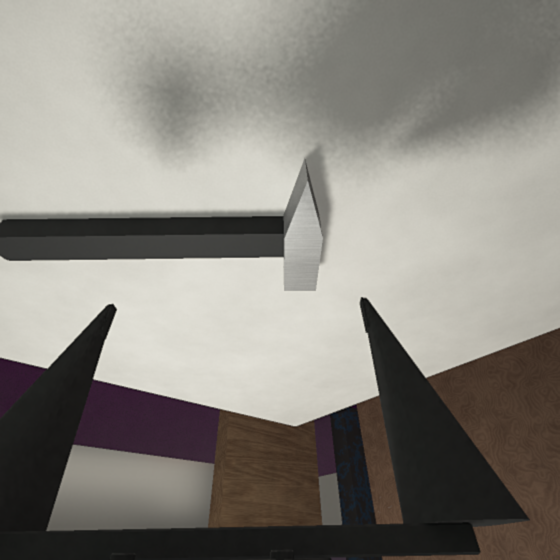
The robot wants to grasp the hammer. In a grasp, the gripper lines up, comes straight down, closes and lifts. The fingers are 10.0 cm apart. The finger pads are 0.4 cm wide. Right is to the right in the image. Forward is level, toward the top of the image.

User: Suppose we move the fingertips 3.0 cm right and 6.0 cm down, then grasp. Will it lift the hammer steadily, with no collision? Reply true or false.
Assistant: true

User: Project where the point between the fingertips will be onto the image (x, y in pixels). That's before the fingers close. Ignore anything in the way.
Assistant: (301, 211)
